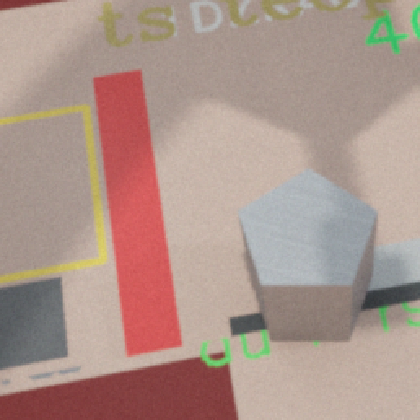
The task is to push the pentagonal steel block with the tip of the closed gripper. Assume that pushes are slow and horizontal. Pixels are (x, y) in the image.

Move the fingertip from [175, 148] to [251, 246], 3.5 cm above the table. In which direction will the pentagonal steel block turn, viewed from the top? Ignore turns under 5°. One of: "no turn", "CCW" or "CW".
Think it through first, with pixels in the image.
In the image, it goes mostly down.
The center of mass is at [309, 264]. Projected to the push's height, it's at [308, 246].
The push's line passes left of the center of mass.
Pushing down, left of the center of mass, turns it counterclockwise.
Answer: CCW
